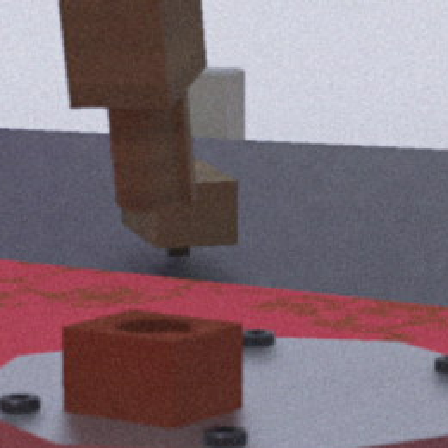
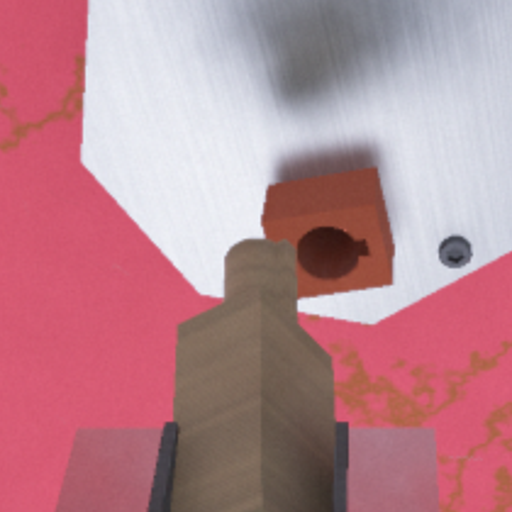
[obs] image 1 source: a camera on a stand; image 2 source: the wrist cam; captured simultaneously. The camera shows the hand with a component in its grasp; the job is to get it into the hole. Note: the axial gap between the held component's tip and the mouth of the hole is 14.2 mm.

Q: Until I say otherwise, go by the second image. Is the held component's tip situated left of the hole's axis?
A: Yes
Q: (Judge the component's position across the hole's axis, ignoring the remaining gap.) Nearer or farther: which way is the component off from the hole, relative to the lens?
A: Nearer
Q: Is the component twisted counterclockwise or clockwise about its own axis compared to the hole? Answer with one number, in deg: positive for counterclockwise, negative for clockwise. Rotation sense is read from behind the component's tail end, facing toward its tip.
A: 20
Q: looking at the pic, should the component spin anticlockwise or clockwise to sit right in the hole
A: clockwise
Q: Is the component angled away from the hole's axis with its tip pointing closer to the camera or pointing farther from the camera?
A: Closer
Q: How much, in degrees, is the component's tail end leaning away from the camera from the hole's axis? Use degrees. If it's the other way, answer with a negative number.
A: 10
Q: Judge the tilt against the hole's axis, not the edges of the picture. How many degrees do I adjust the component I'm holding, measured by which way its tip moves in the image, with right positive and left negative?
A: 7°
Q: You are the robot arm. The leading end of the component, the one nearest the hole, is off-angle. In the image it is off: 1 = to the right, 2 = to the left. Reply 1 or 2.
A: 2
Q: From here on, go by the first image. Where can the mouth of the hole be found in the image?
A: (151, 325)
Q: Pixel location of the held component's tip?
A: (150, 201)
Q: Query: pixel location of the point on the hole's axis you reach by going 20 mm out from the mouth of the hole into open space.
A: (150, 169)
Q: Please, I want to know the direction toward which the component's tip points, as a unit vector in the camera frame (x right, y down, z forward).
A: [0.13, 0.91, 0.40]
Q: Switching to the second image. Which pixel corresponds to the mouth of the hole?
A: (327, 254)
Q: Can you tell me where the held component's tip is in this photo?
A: (256, 259)
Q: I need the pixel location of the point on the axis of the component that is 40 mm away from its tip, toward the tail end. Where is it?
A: (257, 487)
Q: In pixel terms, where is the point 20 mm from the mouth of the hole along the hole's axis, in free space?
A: (319, 331)
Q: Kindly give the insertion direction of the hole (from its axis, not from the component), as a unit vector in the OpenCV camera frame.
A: [0.03, -0.67, 0.74]
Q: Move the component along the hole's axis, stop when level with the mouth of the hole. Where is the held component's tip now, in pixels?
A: (265, 207)
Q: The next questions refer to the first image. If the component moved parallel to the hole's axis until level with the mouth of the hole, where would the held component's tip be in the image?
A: (151, 307)
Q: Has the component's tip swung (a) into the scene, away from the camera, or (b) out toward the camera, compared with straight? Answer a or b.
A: a
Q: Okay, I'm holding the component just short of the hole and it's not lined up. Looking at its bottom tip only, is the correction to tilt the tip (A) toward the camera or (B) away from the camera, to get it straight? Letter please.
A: A
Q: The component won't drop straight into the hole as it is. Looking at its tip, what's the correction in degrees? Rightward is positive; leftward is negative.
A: -5°
